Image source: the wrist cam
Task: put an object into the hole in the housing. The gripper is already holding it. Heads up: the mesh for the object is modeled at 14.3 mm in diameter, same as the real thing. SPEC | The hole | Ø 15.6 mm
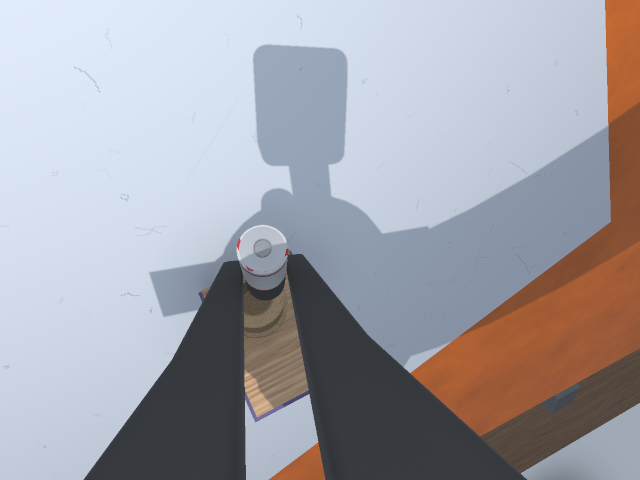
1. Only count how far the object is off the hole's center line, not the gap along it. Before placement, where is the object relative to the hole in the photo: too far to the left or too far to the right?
It's too far to the right.
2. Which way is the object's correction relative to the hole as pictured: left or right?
Left
